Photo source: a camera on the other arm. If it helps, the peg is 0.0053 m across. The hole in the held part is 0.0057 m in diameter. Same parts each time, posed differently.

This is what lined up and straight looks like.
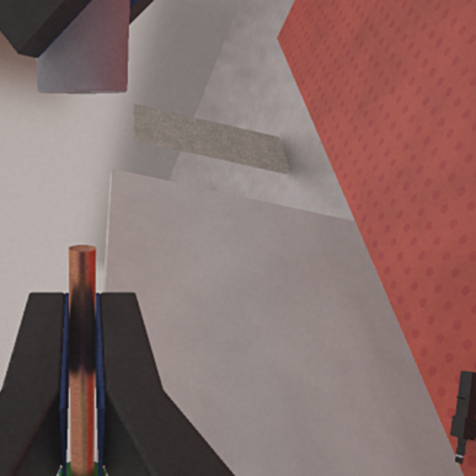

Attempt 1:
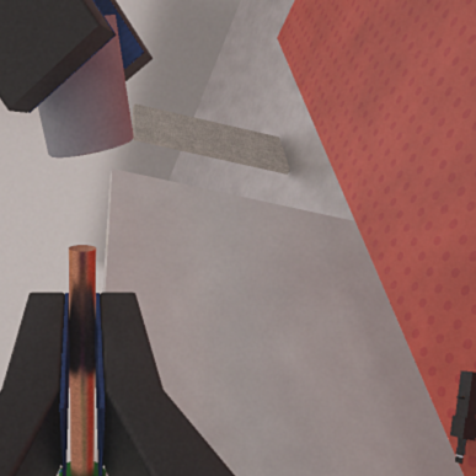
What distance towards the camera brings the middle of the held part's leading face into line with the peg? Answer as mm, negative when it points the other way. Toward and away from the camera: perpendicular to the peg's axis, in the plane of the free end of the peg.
0.1

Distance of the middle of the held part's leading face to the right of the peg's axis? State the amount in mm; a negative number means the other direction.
1.5

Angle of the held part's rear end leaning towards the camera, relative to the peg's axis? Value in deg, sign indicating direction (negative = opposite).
5.0

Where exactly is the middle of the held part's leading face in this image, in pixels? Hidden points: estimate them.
(91, 146)

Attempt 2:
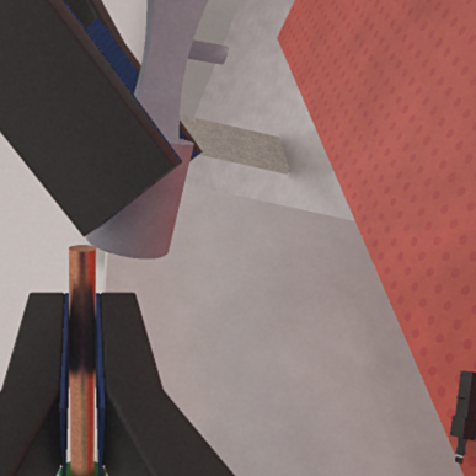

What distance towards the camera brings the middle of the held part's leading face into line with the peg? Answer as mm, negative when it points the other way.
-2.5

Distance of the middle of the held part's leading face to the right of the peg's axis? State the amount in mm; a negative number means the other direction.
8.3

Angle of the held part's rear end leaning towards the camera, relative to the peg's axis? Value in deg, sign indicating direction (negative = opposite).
3.0

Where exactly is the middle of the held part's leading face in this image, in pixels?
(126, 244)

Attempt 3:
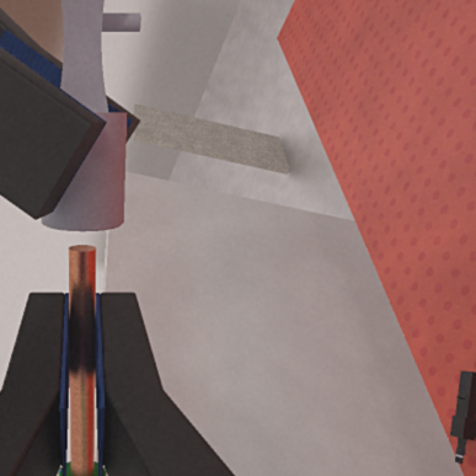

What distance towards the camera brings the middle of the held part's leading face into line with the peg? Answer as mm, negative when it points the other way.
0.1

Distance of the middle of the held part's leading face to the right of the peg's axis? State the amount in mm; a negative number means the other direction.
0.0

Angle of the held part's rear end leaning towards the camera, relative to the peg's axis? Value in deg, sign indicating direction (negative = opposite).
0.0

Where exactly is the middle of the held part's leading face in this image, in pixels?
(82, 222)
